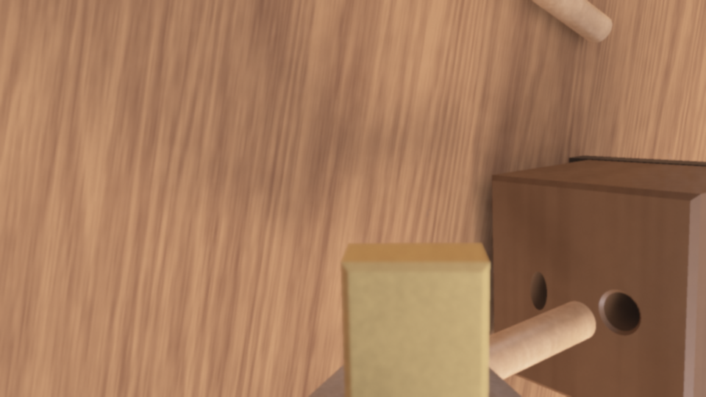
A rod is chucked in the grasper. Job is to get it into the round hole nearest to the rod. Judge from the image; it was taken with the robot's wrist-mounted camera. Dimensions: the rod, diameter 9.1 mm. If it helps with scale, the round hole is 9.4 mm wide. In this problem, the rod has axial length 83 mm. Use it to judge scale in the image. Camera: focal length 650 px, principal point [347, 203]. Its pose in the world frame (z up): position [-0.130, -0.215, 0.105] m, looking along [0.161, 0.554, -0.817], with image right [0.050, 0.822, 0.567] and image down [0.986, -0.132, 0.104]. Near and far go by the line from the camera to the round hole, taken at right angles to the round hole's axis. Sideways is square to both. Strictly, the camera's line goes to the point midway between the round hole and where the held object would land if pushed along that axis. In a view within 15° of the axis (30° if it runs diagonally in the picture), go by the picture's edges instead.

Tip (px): [578, 320]
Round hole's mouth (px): [619, 312]
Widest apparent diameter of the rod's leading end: 41 px
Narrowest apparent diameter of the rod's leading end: 30 px
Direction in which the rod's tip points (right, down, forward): [0.81, -0.17, 0.56]
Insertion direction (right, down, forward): [0.82, -0.13, 0.55]
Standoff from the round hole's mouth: 9 mm
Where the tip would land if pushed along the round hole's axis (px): [602, 311]
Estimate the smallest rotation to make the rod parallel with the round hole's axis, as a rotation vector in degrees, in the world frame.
[1, 0, -2]
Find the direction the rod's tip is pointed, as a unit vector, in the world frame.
[-0.04, 1.00, -0.02]
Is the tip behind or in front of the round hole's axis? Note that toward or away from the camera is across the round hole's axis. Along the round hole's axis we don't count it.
Behind
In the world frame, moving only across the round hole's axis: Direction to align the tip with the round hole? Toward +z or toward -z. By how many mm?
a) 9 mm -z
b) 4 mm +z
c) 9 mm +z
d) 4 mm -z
b
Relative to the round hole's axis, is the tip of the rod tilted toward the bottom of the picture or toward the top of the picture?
Up
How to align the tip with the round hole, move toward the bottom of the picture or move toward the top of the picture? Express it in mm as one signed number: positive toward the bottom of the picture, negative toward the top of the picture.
2
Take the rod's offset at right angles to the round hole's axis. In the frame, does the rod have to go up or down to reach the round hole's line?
It has to go down in the frame.
